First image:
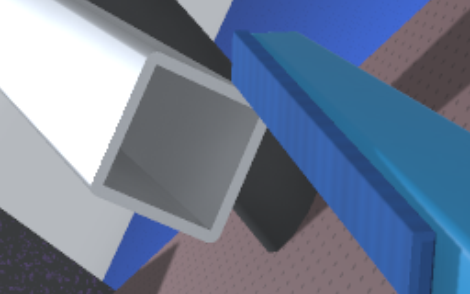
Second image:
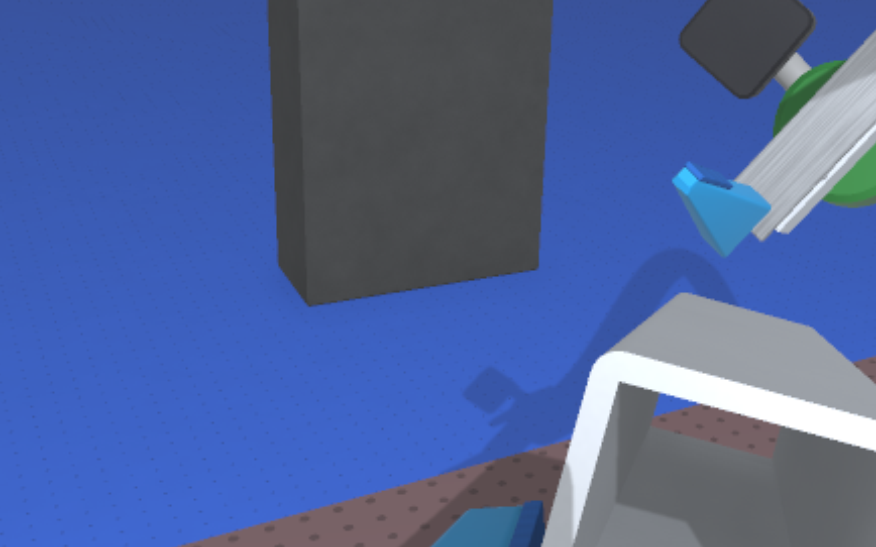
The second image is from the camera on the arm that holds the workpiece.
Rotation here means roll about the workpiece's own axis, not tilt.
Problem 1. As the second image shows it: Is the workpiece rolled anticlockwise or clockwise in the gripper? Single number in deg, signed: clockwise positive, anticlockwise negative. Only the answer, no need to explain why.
17.6
